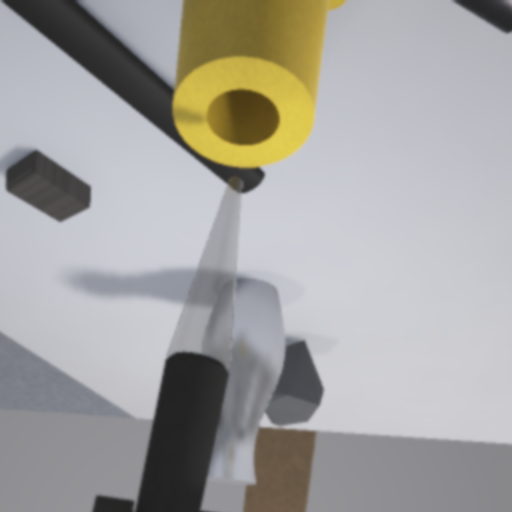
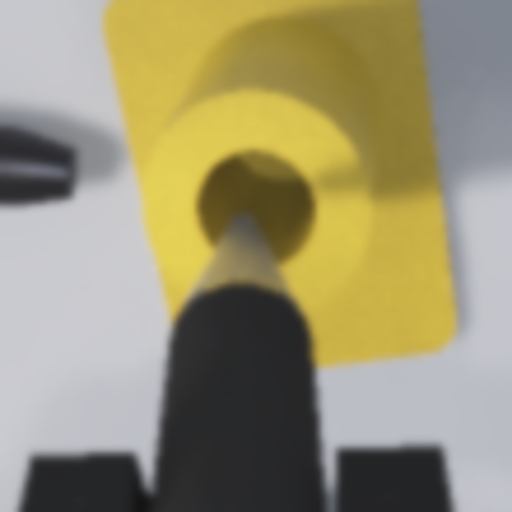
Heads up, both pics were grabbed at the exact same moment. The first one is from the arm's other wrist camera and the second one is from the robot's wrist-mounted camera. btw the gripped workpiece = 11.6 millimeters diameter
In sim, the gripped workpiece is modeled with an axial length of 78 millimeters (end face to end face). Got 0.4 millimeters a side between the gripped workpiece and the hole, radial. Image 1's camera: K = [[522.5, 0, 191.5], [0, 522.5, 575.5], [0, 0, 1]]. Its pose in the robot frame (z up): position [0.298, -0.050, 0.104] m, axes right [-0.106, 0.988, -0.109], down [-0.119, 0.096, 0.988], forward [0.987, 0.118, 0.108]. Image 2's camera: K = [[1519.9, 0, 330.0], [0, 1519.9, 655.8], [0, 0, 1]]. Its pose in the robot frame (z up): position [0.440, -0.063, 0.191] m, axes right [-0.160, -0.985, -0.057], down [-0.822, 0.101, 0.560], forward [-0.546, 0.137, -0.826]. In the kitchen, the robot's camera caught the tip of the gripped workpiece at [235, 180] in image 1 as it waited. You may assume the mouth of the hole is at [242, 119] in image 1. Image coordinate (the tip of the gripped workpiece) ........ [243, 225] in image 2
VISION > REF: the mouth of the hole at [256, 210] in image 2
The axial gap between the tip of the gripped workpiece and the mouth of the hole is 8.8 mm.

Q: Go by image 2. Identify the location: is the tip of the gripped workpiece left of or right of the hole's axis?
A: Left

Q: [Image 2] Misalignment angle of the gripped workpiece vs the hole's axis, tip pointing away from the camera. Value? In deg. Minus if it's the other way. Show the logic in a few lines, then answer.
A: Tip at [243, 225]
50 mm back along its center line: [240, 451]
If it were straight, that would be at [168, 457]
The difference has a component of 26.3 px toward the camera
At about 12.7 px/mm, that's 26.3 / 12.7 = 2.1 mm
Its rear end leans asin(2.1 / 50) = 2° that way, so its tip points away from the camera
=> 2

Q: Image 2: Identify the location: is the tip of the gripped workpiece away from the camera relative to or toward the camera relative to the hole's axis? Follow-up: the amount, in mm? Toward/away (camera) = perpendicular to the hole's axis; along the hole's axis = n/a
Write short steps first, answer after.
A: Image 2: tip at [243, 225], hole at [256, 210]
Image 1: tip at [235, 180], hole at [242, 119]
Let g be the gap along the axis, d the offset away from image 2's camera, and s the offset to the right in image 2
s ≈ -0.8 mm
In image 2 it looks 1.7 mm out along the axis: 0.32 g + 0.95 d + 0.01 s = 1.7
In image 1 it looks 8.0 mm out along the axis: 0.82 g - 0.47 d - 0.33 s = 8.0
Solving: g = 8.8 mm, d = -1.2 mm
=> Toward, 1.2 mm
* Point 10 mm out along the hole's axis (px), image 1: [235, 182]
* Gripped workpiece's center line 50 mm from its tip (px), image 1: [176, 467]
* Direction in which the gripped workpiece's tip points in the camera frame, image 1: [0.21, -0.97, -0.09]
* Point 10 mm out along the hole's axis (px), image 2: [246, 243]
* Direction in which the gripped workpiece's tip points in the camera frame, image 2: [-0.04, -0.55, 0.83]
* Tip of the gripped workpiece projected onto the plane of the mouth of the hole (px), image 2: [252, 197]
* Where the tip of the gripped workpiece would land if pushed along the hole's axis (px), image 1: [241, 125]

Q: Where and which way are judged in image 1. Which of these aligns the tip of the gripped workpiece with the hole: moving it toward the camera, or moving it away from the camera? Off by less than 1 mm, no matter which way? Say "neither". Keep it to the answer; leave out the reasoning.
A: Toward
